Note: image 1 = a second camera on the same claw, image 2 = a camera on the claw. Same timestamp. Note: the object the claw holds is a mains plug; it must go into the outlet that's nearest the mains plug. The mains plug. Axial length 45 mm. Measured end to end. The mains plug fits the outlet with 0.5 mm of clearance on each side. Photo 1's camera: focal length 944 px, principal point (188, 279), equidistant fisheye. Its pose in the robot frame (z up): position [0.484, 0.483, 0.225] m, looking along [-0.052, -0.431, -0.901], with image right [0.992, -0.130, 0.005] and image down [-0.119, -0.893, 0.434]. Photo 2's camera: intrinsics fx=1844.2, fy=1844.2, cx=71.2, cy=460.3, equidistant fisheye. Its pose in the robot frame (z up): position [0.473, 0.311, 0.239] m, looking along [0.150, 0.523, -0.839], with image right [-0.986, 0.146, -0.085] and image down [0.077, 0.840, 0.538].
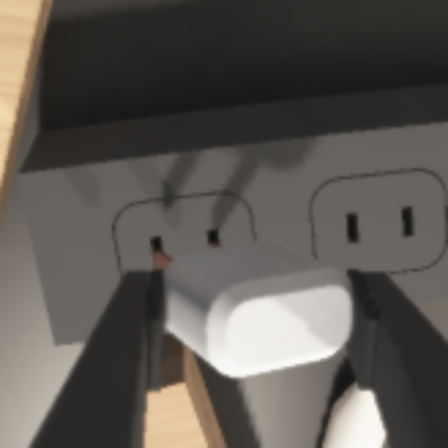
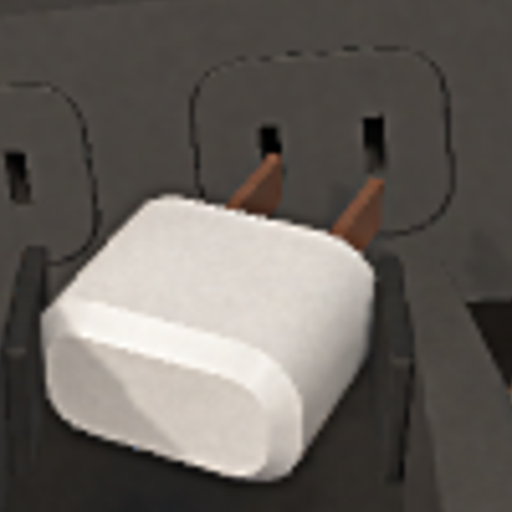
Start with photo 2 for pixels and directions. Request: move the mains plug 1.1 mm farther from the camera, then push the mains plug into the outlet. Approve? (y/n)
No. That move goes the wrong way. Tilt the mains plug's back end 25 deg right and 5 deg closer to the camera, pivoting on its tip. Roll it 7 deg counterclockwise, as seen from its back end. Move the mains plug 1.1 mm closer to the camera. Then push it straight in.

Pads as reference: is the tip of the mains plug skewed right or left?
right
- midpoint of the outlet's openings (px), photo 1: (185, 248)
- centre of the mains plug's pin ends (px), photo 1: (185, 260)
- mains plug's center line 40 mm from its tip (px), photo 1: (276, 317)
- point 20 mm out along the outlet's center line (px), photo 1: (186, 287)
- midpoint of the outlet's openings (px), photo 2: (322, 149)
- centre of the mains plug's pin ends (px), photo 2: (327, 188)
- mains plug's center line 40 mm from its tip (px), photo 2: (177, 376)
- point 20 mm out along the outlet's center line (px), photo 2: (329, 218)
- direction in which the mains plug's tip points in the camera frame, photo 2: [0.48, -0.59, 0.65]
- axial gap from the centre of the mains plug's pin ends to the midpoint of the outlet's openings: 9.1 mm
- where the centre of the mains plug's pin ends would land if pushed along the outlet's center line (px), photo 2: (324, 157)
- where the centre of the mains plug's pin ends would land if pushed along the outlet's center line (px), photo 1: (185, 243)
